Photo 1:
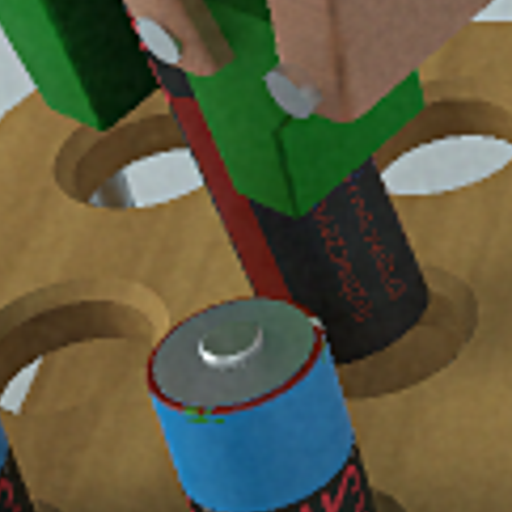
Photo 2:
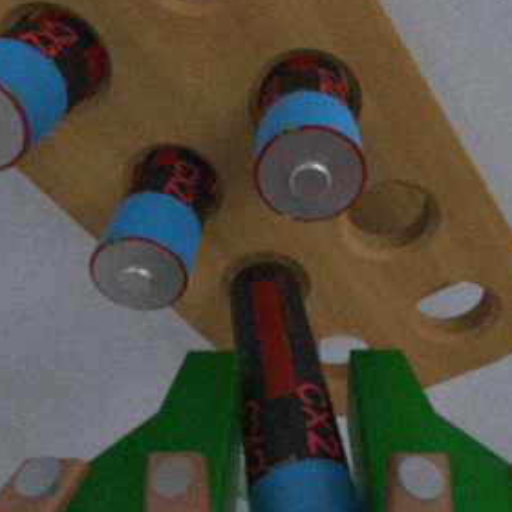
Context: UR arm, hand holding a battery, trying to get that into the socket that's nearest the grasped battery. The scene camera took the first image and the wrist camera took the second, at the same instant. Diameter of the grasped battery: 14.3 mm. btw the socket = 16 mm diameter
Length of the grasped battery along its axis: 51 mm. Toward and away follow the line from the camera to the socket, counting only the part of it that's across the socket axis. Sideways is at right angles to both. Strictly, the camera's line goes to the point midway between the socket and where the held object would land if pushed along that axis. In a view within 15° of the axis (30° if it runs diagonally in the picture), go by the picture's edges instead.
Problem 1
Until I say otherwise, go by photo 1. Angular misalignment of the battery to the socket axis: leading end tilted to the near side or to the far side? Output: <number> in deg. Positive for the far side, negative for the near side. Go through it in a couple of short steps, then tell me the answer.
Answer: Leading end at (355, 322)
10 mm back along its center line: (317, 233)
If it were straight, that would be at (331, 237)
The difference has a component of 9.1 px to the far side
At about 6.63 px/mm, that's 9.1 / 6.63 = 1.4 mm
Its rear end leans asin(1.4 / 10) = 8° that way, so its leading end points to the near side
So: -8
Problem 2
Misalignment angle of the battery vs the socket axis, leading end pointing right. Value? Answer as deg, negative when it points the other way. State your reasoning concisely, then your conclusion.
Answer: Leading end at (355, 322)
10 mm back along its center line: (317, 233)
If it were straight, that would be at (331, 237)
The difference has a component of 12.4 px left
At about 11.5 px/mm, that's 12.4 / 11.5 = 1.1 mm
Its rear end leans asin(1.1 / 10) = 6° that way, so its leading end points right
So: 6
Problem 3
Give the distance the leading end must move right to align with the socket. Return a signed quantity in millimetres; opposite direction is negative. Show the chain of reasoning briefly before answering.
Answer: Leading end at (355, 322), socket at (375, 329)
Gap along the axis ≈ 2.4 mm
Pushed straight in, it lands at (361, 341)
Its miss has a component of 16.6 px left
Scale that way ≈ 11.2 px/mm
Offset = 16.6 / 11.2 = 1.5 mm
So: 1.5
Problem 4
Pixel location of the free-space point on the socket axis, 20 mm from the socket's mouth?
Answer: (326, 159)
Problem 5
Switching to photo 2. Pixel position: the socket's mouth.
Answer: (265, 286)
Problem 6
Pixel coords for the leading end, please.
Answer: (263, 288)
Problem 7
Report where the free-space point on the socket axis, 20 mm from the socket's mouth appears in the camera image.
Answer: (260, 368)
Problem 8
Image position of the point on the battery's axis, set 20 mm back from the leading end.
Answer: (279, 371)
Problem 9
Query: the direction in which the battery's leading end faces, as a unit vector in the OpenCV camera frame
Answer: [-0.15, -0.47, 0.87]
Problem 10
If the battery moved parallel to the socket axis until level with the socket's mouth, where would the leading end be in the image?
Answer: (264, 279)
